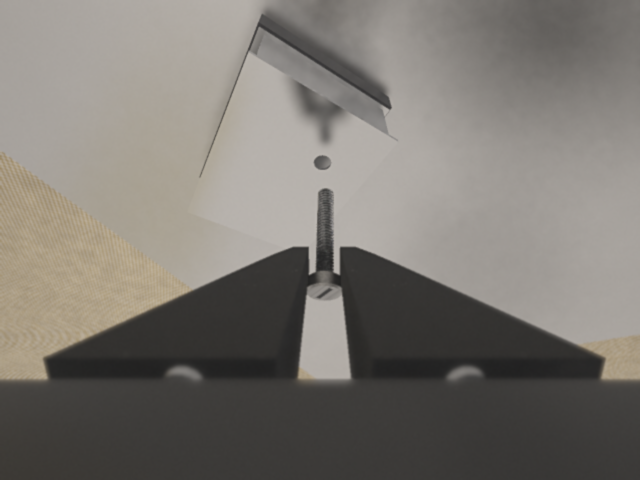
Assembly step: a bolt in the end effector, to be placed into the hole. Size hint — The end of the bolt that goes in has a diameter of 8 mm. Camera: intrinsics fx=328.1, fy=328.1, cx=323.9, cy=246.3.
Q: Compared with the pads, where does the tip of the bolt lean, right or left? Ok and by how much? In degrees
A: Right, 0.8°
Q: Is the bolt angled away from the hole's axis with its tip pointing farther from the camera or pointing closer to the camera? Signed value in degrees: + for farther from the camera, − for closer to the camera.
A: -7.1
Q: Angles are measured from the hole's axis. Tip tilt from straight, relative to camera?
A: 7.1° toward the camera.
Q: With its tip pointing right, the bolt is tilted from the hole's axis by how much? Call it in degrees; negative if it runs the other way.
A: 0.7
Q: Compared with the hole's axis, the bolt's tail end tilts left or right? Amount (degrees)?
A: Left, 0.7°
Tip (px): (325, 193)
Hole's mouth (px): (322, 162)
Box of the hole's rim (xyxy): [313, 155, 331, 170]
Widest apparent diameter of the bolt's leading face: 16 px
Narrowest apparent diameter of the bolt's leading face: 11 px
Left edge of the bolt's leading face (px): (317, 193)
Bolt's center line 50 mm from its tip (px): (324, 284)
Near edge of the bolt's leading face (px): (325, 187)
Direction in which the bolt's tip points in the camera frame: [0.01, -0.83, 0.56]
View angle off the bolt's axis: 46.8°
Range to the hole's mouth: 18.3 cm
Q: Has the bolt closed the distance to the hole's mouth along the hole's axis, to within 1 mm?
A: No
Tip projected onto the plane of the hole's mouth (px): (325, 163)
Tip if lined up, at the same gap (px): (322, 192)
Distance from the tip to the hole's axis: 1.7 mm
